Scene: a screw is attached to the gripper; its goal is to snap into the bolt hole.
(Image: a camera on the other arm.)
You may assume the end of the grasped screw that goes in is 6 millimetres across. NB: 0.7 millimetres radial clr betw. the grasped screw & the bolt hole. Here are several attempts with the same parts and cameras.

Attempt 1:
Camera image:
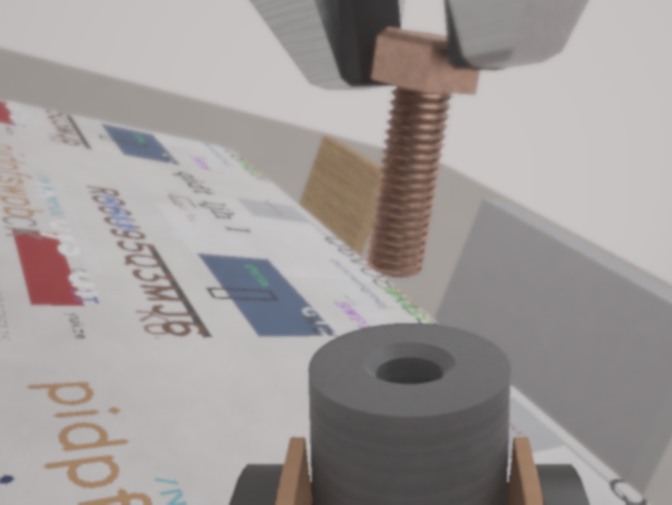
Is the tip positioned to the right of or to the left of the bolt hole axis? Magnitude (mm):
left, 1.6 mm
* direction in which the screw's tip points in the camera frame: [-0.15, 0.94, 0.29]

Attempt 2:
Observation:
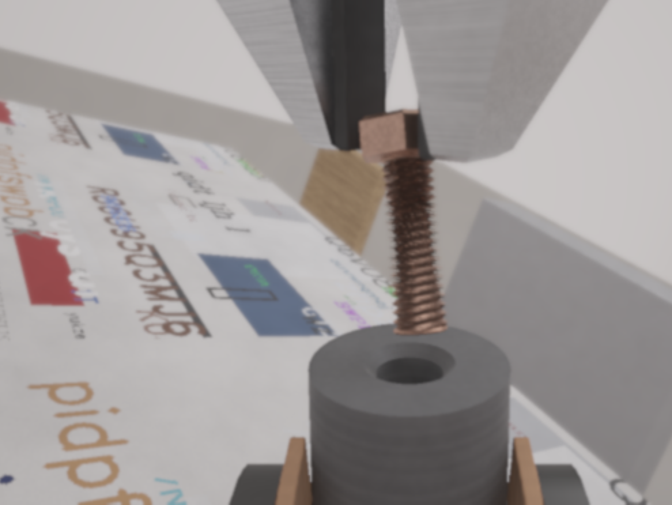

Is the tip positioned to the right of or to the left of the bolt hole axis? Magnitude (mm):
right, 1.2 mm
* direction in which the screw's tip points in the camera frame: [0.08, 0.99, -0.11]

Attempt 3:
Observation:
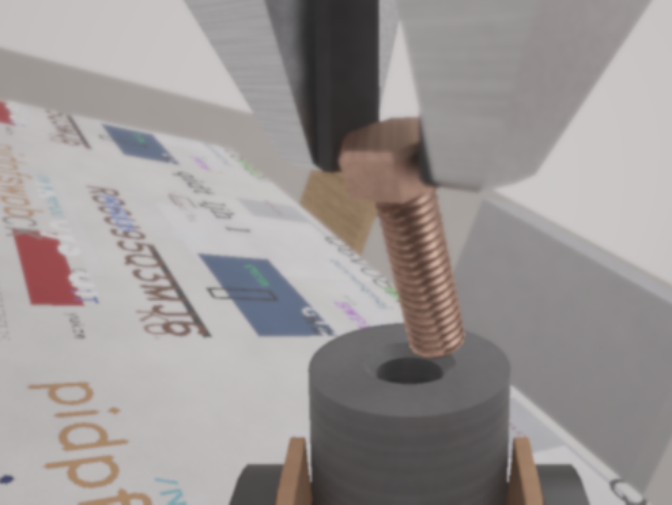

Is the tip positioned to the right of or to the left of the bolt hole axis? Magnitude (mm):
right, 3.0 mm
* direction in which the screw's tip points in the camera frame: [0.19, 0.90, 0.40]

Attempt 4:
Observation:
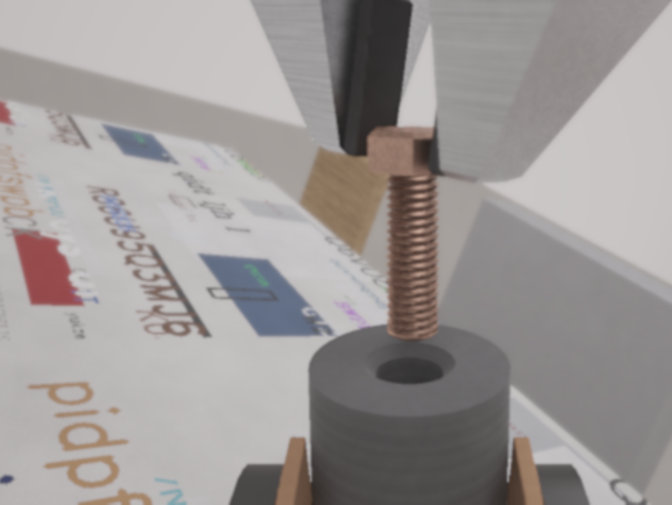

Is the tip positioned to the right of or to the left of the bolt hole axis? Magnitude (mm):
right, 0.3 mm
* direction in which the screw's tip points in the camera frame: [0.00, 0.99, 0.16]

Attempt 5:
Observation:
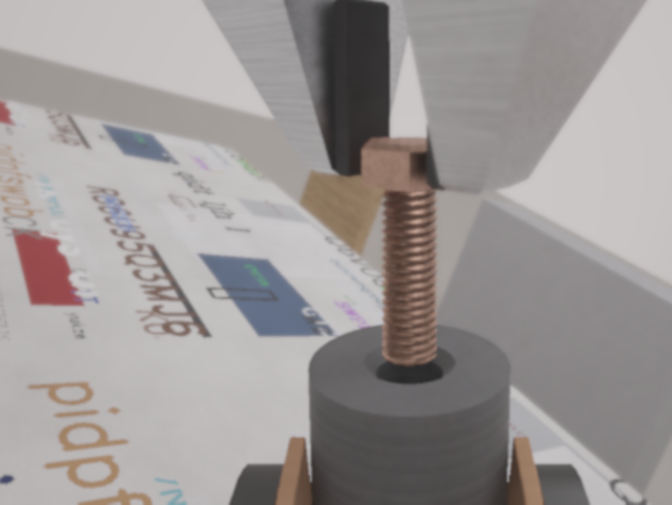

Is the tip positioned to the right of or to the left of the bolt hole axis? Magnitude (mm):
0.0 mm
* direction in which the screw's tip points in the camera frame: [0.00, 0.99, 0.16]

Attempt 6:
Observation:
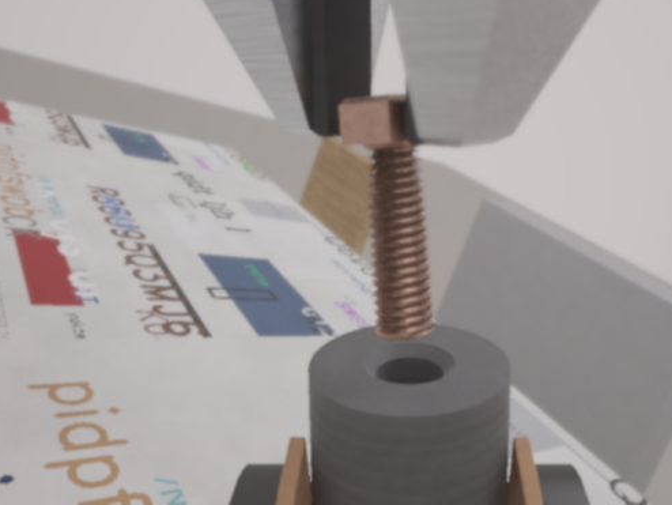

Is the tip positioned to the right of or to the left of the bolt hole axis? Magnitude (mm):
left, 0.5 mm
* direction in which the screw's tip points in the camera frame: [0.06, 1.00, 0.06]

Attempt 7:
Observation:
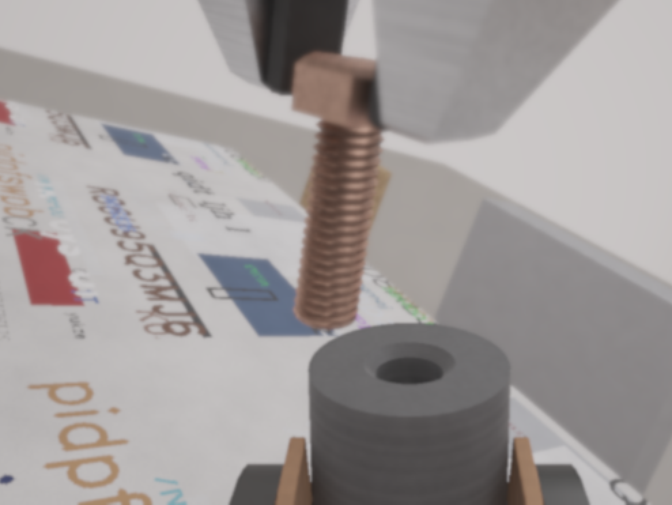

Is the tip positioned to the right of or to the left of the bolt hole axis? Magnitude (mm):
left, 8.3 mm
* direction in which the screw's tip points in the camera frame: [-0.16, 0.95, 0.27]

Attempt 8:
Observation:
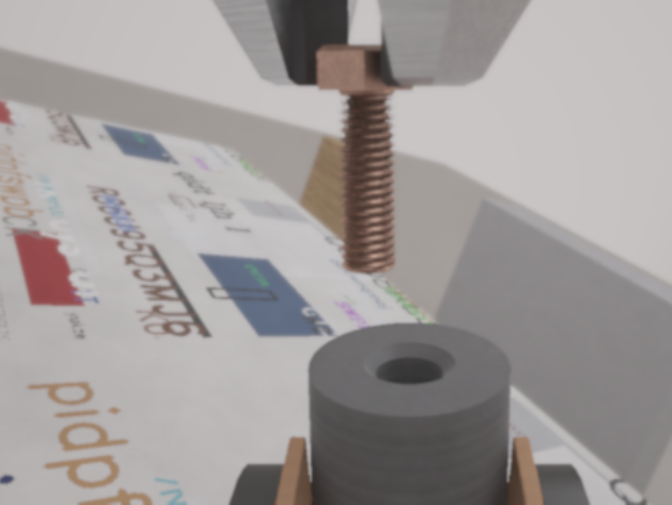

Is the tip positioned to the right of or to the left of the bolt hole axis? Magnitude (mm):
left, 4.4 mm
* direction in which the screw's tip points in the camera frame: [0.00, 0.99, 0.16]
